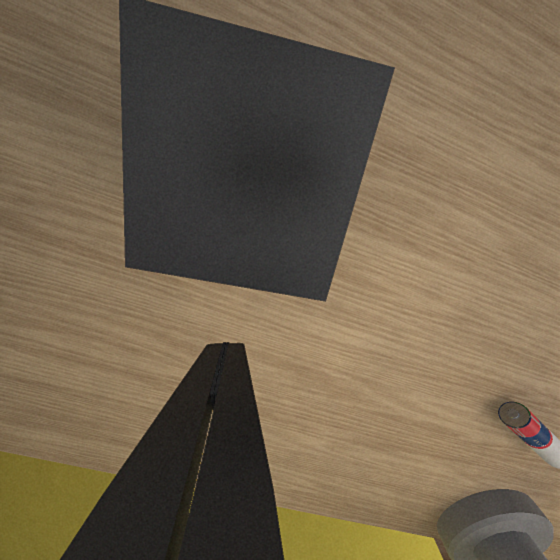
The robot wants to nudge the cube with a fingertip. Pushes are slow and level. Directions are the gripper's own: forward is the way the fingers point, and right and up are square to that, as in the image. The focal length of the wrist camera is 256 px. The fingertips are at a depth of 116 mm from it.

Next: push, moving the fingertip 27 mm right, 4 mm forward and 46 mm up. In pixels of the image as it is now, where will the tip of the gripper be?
(286, 247)

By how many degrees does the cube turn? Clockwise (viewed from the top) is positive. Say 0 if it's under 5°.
-15

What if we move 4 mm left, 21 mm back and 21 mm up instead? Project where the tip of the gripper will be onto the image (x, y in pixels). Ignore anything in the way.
(199, 343)

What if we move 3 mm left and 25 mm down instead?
(227, 388)

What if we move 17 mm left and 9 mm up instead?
(186, 333)

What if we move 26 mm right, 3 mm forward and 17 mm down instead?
(284, 369)
